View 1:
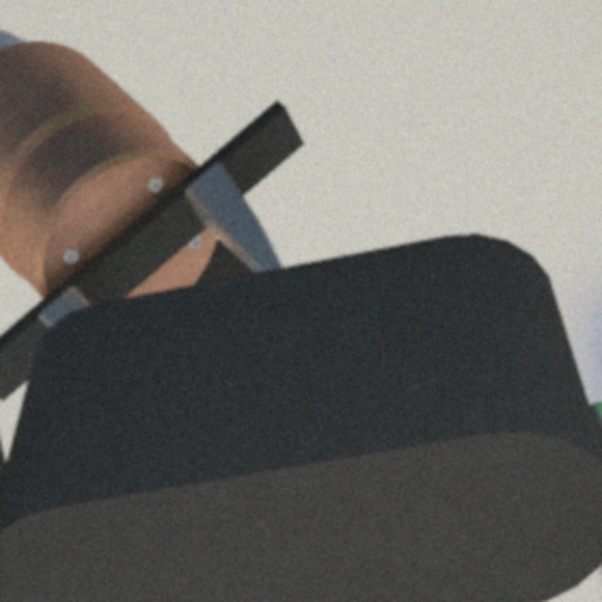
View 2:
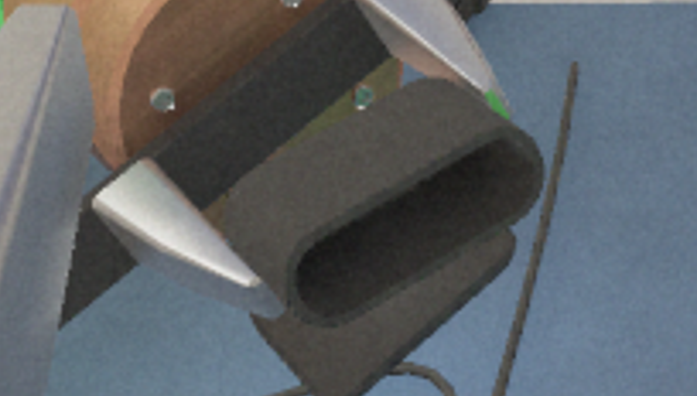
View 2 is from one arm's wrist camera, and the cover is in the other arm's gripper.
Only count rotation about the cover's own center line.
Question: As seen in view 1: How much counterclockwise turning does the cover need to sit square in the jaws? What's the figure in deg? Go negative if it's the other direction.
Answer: -12
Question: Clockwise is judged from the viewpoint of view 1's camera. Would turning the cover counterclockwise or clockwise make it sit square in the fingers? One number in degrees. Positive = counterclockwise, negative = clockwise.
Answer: -12
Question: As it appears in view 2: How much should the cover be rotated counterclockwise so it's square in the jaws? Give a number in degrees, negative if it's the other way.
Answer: +12
